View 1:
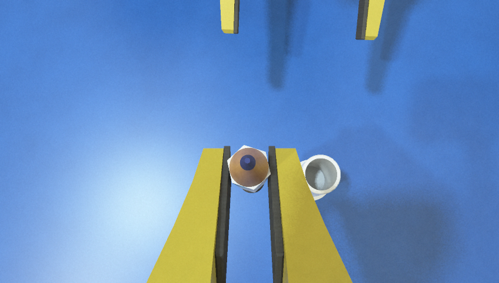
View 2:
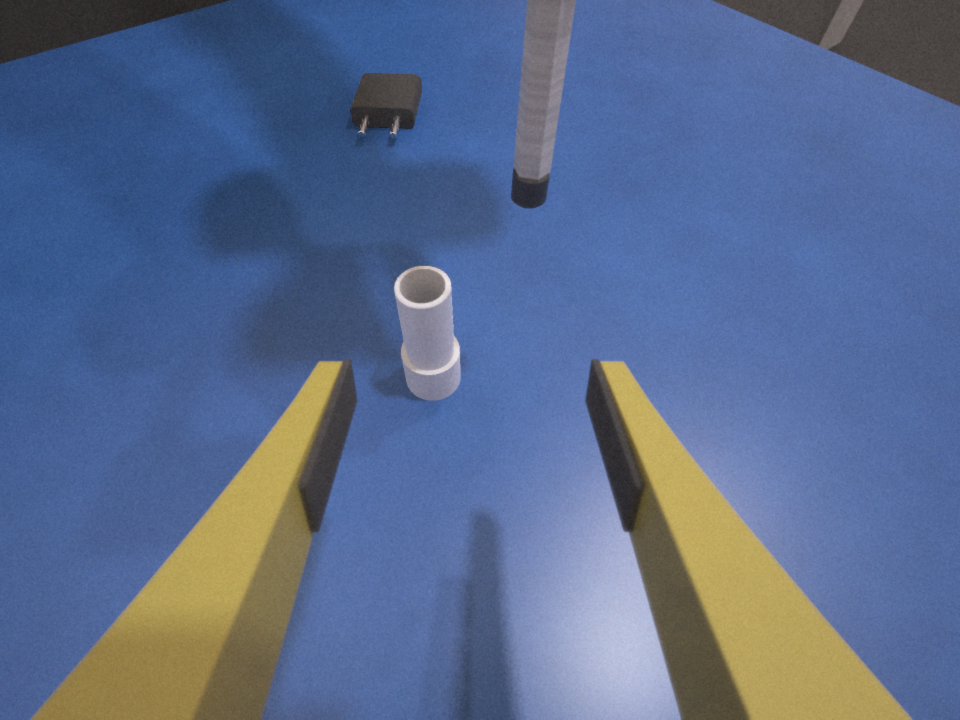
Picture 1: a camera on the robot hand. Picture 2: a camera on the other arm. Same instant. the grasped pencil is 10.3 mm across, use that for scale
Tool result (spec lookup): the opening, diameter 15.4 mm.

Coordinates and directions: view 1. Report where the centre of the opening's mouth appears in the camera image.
[321, 174]

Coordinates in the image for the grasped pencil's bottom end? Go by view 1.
[251, 180]

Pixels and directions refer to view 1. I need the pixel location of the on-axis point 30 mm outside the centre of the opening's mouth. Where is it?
[332, 167]

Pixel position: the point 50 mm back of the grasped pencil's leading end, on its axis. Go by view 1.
[250, 174]

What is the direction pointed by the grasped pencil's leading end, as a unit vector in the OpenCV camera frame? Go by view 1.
[0.01, 0.12, 0.99]

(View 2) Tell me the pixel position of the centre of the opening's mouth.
[422, 285]

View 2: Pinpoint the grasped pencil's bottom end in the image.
[528, 199]

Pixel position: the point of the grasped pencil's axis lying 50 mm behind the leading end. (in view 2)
[550, 4]

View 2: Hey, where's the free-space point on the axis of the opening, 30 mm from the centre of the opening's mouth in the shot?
[413, 214]

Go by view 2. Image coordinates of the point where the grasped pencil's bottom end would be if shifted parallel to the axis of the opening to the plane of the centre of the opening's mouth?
[520, 270]

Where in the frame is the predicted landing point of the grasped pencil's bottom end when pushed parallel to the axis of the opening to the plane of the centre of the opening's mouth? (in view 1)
[251, 185]

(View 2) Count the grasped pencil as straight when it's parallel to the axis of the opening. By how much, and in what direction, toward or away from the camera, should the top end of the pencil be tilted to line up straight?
2.2° toward the camera

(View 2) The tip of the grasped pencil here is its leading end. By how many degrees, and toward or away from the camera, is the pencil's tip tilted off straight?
2.2 degrees, toward the camera.

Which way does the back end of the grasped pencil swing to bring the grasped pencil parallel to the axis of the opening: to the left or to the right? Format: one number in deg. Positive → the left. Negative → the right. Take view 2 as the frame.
0.7

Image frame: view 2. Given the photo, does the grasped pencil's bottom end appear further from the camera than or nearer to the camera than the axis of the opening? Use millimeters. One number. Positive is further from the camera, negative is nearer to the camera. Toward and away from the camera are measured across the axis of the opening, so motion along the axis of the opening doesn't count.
6.8

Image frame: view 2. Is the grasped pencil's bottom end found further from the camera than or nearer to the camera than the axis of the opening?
further

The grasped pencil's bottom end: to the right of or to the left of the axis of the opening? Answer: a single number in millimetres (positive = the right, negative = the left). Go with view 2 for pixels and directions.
33.0
